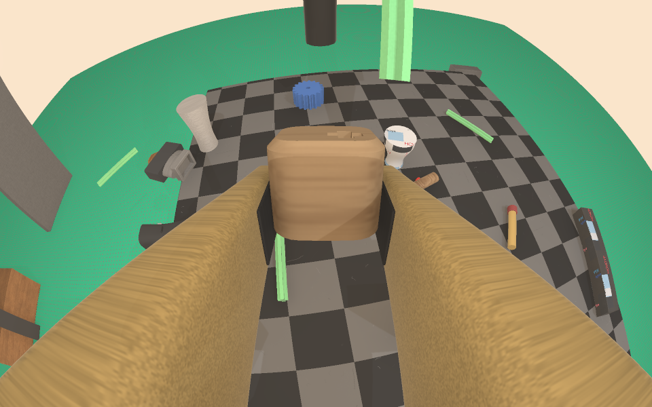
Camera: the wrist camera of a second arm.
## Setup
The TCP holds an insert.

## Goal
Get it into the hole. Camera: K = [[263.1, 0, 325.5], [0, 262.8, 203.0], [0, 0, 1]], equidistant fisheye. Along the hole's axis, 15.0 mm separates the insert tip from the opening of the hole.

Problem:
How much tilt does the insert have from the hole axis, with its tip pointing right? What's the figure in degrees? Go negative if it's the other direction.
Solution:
-1
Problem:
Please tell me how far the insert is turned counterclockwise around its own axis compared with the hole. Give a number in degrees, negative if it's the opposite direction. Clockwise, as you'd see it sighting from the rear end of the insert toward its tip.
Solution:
27
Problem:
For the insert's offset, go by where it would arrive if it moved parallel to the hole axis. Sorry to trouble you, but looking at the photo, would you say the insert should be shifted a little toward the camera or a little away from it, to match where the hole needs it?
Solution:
toward
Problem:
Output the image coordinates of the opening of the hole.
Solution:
(345, 134)
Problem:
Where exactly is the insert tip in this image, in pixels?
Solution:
(394, 80)
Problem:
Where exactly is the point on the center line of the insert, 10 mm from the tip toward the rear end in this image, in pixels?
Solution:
(396, 43)
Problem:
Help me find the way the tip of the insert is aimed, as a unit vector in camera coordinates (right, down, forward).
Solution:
[-0.02, 0.89, 0.46]
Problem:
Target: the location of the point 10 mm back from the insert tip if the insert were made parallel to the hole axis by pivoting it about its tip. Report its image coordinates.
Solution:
(395, 43)
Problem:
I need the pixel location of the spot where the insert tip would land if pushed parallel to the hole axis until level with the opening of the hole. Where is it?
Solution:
(391, 135)
